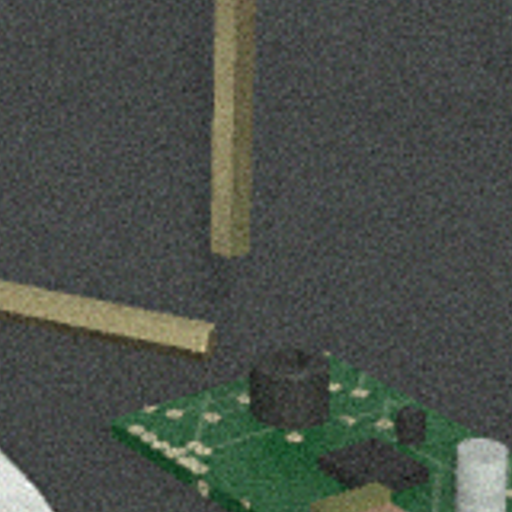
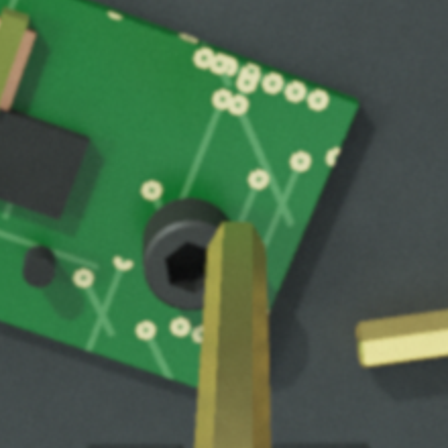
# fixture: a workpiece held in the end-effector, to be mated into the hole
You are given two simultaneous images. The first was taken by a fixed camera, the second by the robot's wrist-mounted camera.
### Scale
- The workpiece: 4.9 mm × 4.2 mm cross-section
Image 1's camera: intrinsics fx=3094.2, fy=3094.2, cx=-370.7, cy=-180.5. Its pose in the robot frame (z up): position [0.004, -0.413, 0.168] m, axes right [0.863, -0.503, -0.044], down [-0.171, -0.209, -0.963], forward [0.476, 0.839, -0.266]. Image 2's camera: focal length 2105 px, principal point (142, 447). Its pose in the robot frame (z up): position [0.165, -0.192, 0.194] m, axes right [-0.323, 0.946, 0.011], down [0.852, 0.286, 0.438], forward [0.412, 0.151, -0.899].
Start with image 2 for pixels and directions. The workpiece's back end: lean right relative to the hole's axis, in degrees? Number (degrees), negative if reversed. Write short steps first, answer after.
Tip at (237, 245)
30 mm back along its center line: (234, 360)
If it were straight, that would be at (258, 390)
The difference has a component of 20.3 px left
At about 13.84 px/mm, that's 20.3 / 13.84 = 1.5 mm
Its back end leans asin(1.5 / 30) = 3° that way, so its tip points right
Answer: -3

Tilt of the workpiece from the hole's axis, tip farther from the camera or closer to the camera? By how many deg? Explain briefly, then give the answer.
If it were straight, the workpiece would be seen about 21° from end-on
It's seen about 16° from end-on
Its back end leans 21 - 16 = 5° closer to the camera, so its tip points farther from the camera
Answer: Farther, 5°

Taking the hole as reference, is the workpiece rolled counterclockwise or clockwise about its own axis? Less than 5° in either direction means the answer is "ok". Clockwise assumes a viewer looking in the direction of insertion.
Counterclockwise

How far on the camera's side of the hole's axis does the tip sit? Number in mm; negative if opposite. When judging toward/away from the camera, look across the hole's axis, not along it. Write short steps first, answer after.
Image 2: tip at (237, 245), hole at (191, 267)
Image 1: tip at (230, 248), hole at (290, 358)
Let g be the gap along the axis, d the offset away from image 2's camera, and s the offset to the right in image 2
s ≈ 4.3 mm
In image 2 it looks -1.5 mm out along the axis: 0.36 g + 0.93 d - 0.03 s = -1.5
In image 1 it looks 11.9 mm out along the axis: 0.9 g + 0.4 d + 0.16 s = 11.9
Solving: g = 15.8 mm, d = -7.6 mm
Answer: 7.6

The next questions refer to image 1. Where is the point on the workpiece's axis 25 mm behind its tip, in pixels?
(234, 49)

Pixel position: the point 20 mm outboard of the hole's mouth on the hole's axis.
(292, 197)

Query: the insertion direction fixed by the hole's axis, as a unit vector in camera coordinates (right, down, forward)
[0.04, 0.96, 0.27]

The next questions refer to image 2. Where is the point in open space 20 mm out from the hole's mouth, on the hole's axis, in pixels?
(198, 352)

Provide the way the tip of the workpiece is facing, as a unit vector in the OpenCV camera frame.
[0.05, -0.37, 0.93]

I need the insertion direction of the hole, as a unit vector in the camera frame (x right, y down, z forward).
[-0.01, -0.44, 0.90]

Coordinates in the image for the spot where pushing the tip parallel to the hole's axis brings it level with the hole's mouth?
(228, 185)

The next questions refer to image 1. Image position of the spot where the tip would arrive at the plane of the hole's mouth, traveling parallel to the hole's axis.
(229, 375)
